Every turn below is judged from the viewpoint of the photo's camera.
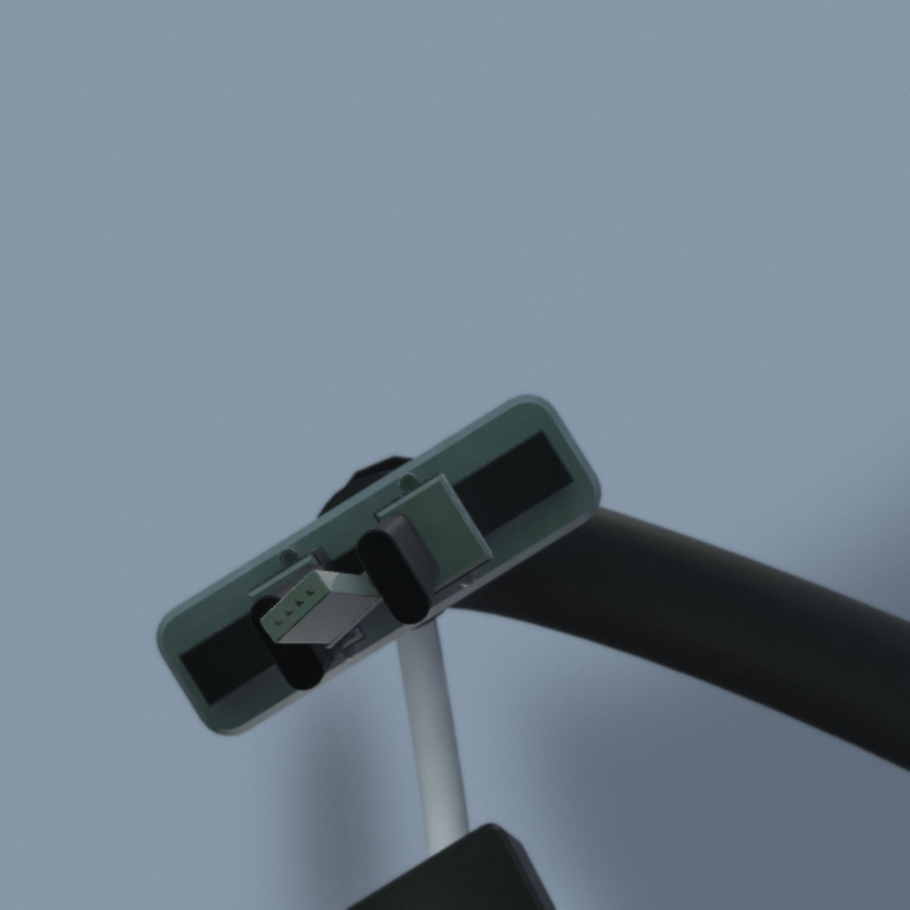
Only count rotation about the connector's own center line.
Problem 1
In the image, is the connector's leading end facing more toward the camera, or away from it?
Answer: Toward
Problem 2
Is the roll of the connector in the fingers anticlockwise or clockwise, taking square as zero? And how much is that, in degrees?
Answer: 7.8 deg anticlockwise
